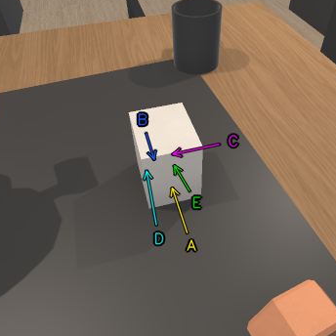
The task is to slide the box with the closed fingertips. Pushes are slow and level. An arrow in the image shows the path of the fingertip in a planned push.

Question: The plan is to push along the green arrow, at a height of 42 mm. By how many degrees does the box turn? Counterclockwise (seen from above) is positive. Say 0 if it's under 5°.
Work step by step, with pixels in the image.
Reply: The push goes from [189, 191] to [174, 165].
In the image, it goes mostly up.
The center of mass is at [165, 155]. Projected to the push's height, it's at [165, 150].
The push's line passes through the center of mass.
Pushing up, through the center of mass, slides it with almost no turn.
Answer: 0
